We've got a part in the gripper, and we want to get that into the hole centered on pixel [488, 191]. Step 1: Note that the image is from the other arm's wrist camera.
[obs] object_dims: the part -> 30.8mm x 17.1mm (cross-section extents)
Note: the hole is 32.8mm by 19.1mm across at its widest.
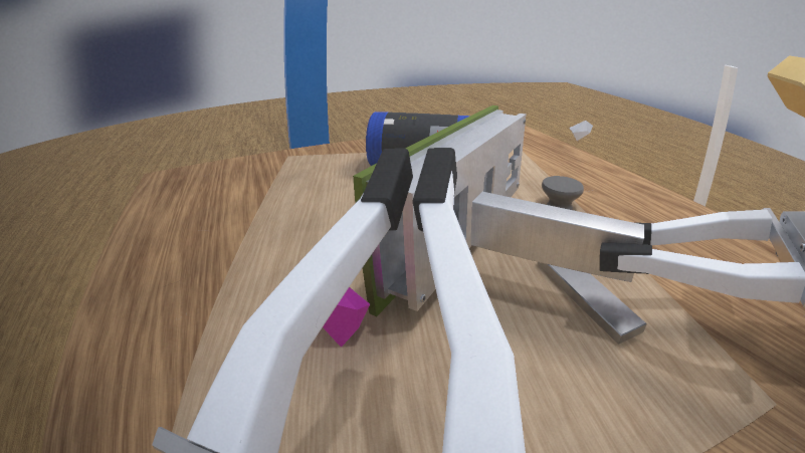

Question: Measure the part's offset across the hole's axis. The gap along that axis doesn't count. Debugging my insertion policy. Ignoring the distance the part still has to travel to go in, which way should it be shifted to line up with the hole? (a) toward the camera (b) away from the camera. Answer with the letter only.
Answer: b
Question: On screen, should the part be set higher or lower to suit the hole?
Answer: higher
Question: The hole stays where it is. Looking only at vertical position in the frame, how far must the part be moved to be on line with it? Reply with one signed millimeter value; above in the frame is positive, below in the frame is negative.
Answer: +19.1 mm
